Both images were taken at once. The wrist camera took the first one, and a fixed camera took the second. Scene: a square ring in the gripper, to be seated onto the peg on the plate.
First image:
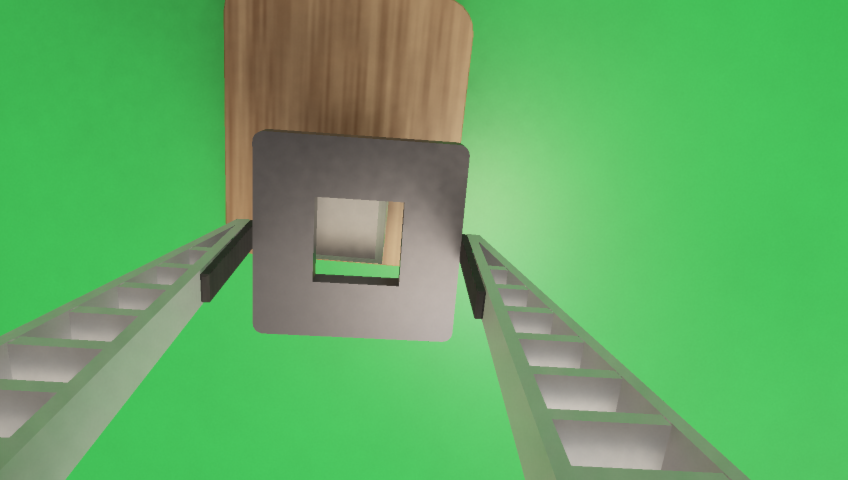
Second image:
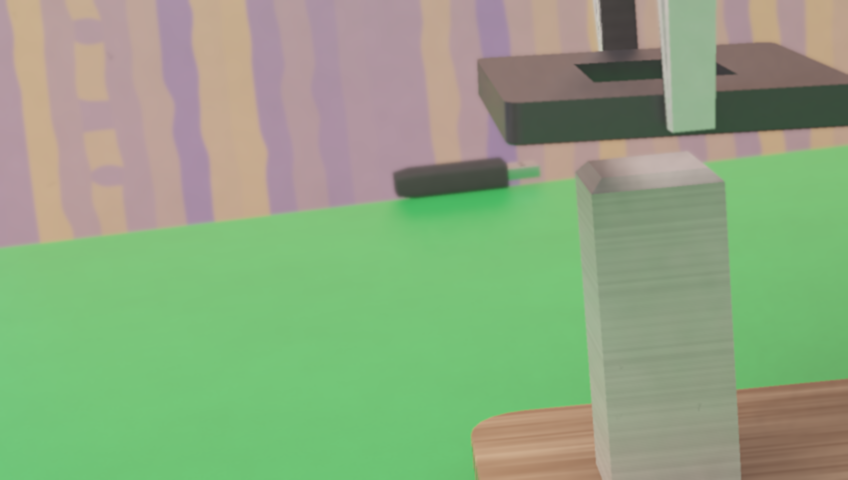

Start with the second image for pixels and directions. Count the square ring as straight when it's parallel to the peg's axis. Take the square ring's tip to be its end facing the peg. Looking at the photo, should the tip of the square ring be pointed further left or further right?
It should be pointed further right.

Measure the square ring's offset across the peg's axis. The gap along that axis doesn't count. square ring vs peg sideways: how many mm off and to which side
1.6 mm, right

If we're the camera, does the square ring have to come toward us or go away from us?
away from us
